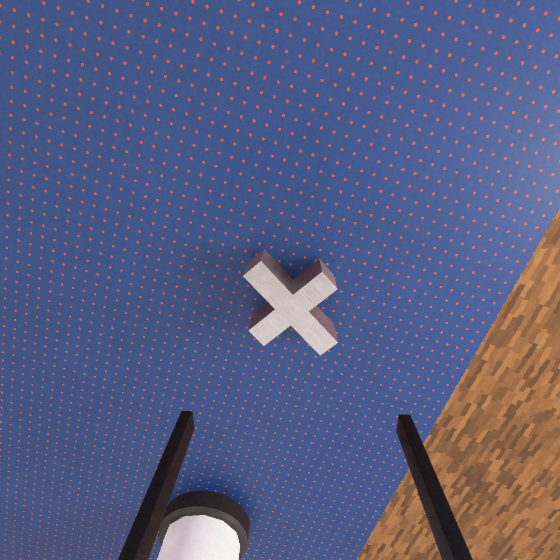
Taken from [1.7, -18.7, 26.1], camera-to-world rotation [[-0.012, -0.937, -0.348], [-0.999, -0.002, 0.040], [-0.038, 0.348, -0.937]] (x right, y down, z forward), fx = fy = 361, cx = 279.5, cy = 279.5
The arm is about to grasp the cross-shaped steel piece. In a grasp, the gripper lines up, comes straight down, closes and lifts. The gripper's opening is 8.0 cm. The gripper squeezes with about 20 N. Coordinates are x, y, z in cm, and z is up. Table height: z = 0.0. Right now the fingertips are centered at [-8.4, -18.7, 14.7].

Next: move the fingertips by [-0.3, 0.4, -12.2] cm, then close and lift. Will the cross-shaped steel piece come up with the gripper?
Yes.

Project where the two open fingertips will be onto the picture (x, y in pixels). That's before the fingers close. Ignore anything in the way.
[232, 302] and [344, 303]
